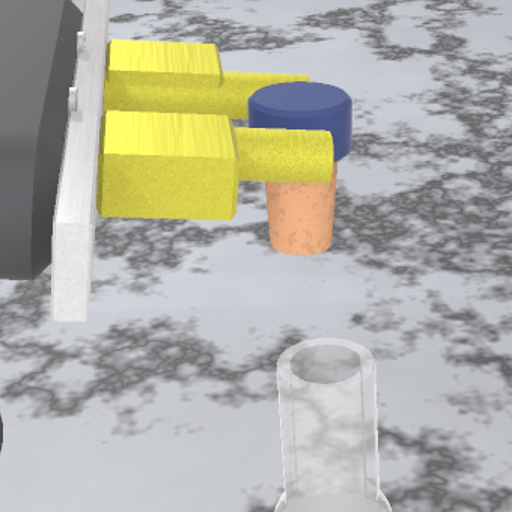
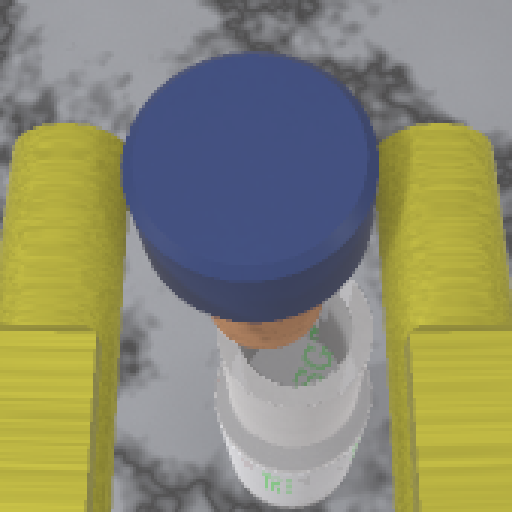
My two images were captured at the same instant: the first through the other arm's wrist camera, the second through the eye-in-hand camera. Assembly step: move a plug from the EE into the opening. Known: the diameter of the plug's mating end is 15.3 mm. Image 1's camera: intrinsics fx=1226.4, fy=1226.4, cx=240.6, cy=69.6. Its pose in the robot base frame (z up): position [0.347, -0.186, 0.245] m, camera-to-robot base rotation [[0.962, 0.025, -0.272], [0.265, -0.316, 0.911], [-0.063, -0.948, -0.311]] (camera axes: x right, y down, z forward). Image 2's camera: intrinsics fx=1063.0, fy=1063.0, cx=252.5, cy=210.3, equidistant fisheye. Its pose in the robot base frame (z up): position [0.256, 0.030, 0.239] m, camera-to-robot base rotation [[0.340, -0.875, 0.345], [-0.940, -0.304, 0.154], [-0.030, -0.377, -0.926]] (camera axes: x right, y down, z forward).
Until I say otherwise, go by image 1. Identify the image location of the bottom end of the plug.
(300, 242)
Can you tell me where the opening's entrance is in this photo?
(325, 363)
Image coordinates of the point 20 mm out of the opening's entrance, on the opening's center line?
(321, 281)
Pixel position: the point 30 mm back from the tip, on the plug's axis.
(299, 109)
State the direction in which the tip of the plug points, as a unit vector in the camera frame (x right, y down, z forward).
[0.02, 0.96, 0.29]
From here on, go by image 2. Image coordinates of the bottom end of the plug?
(265, 293)
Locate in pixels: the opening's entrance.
(295, 329)
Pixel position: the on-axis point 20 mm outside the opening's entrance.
(296, 283)
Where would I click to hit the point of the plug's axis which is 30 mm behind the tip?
(251, 170)
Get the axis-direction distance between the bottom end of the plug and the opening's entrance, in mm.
27.8 mm
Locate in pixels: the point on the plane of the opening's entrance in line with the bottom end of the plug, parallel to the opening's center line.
(269, 356)
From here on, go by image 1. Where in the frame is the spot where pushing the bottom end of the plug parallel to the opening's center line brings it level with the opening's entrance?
(306, 356)
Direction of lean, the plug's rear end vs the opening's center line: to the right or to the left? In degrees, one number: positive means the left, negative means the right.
-2.4
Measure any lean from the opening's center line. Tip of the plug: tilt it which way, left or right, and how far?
2.4° to the right
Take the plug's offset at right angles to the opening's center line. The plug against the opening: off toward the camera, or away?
away
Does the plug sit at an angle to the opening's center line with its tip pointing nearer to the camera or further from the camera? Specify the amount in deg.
Nearer, 1.4 degrees
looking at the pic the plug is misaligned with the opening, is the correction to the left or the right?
to the right
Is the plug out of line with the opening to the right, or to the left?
left
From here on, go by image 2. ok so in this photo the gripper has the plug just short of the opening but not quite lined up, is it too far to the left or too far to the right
too far to the left
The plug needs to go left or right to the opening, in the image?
Right
